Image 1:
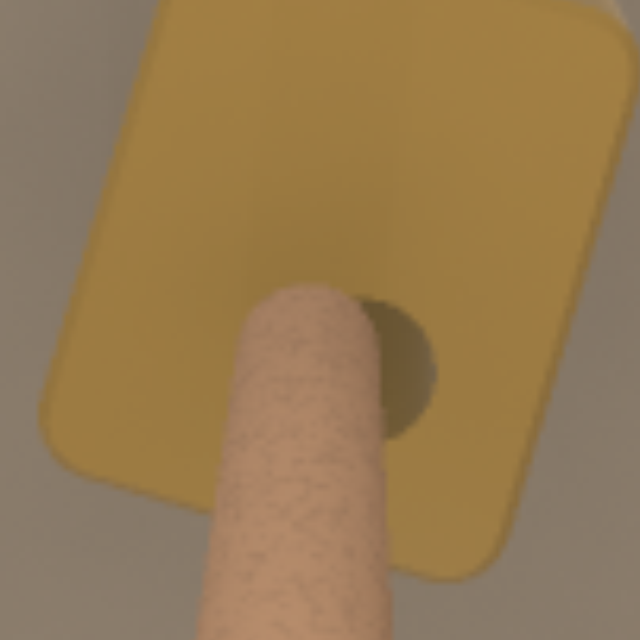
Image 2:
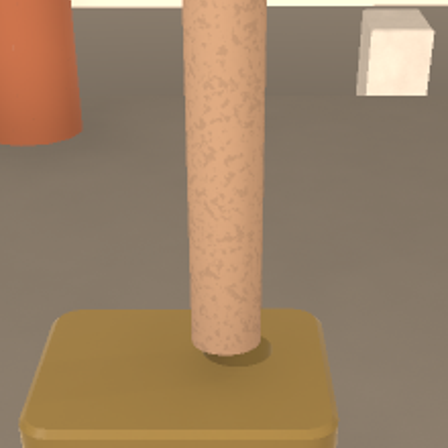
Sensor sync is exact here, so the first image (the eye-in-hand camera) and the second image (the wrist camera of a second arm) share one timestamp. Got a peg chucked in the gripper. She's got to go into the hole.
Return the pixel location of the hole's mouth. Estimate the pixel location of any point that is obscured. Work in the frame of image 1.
(362, 371)
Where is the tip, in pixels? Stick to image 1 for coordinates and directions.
(307, 354)
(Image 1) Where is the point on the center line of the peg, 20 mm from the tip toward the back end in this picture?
(302, 459)
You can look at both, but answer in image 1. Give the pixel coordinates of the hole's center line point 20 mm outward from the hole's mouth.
(353, 472)
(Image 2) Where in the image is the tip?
(226, 339)
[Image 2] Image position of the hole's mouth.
(237, 348)
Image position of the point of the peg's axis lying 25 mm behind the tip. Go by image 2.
(225, 200)
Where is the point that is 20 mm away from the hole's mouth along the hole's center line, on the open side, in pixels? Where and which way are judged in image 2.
(237, 248)
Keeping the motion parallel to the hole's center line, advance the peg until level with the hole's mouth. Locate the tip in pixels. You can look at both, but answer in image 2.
(226, 363)
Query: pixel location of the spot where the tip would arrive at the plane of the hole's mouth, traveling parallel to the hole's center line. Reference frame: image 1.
(311, 332)
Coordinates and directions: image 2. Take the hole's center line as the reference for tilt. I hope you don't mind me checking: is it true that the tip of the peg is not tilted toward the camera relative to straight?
No
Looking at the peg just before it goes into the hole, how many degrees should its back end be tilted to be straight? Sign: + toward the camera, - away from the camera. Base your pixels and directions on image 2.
+2.9°
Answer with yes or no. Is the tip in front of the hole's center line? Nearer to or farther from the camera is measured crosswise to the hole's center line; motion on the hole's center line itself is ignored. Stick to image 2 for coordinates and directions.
Yes
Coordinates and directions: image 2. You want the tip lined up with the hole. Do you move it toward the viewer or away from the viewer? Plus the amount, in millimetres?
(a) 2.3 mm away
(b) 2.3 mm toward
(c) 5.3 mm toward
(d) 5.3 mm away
d
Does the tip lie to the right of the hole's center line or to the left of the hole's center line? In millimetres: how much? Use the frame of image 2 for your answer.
2.0 mm left
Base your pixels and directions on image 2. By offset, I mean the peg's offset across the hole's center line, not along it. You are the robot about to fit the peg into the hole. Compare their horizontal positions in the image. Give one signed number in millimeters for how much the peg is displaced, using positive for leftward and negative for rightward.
+2.0 mm
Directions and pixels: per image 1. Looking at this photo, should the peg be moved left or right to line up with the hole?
It should be moved right.
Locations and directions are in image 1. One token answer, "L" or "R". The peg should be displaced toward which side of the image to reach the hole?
R
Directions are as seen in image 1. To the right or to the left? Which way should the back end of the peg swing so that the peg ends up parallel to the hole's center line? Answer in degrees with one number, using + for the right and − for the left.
-2.9
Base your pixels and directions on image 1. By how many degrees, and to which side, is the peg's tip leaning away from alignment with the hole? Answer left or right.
2.9 degrees, left
